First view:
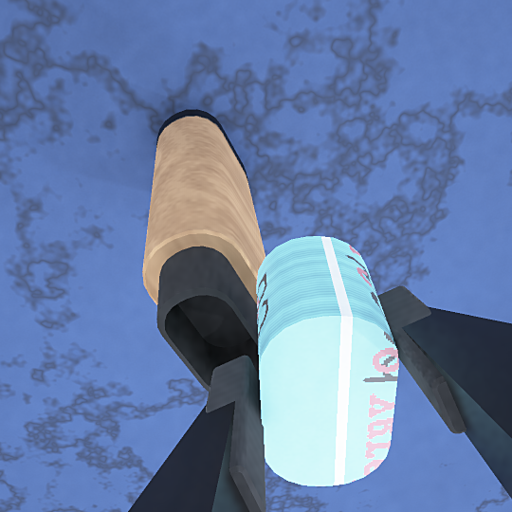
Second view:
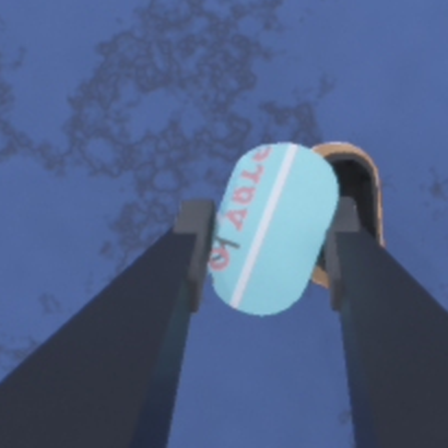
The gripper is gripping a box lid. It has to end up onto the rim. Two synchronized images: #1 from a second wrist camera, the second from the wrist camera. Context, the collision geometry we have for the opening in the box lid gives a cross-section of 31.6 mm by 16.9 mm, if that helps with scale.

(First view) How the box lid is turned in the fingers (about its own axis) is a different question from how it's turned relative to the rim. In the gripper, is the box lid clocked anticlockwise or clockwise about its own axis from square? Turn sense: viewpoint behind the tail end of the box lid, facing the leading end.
clockwise

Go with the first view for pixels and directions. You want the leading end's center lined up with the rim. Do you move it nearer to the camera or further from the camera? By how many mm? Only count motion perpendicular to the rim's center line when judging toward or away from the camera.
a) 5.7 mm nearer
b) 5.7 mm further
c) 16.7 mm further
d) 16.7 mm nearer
b

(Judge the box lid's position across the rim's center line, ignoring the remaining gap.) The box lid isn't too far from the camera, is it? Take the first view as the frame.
No, it isn't.

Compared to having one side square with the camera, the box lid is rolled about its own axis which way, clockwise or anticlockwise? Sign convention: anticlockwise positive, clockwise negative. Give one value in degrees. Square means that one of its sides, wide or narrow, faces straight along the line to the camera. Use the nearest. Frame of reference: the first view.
-9

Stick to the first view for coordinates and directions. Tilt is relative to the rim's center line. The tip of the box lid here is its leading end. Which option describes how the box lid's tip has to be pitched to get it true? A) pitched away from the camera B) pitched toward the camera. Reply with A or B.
B

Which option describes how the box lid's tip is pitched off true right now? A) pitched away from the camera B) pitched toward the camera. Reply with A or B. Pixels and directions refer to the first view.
A

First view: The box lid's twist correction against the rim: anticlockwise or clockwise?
The twist correction is anticlockwise.

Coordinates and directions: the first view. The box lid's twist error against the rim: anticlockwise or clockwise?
The twist error is clockwise.
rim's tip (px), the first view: (217,346)
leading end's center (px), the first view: (311,317)
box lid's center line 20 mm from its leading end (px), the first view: (324,391)
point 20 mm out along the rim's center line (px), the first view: (223,425)
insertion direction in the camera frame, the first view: [-0.12, -0.51, 0.85]
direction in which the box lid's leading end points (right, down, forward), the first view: [-0.03, -0.48, 0.88]
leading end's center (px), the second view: (262,219)
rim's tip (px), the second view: (345,215)
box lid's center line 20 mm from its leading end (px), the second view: (271,227)
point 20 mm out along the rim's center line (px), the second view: (358,215)
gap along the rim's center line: 3.3 mm
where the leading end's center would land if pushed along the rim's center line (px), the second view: (261,219)
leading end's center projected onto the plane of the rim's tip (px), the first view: (308,306)

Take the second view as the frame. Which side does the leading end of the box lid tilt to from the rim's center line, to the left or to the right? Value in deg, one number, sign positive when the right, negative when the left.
-4

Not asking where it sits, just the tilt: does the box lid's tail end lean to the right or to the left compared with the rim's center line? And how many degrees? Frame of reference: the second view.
right, 4 deg
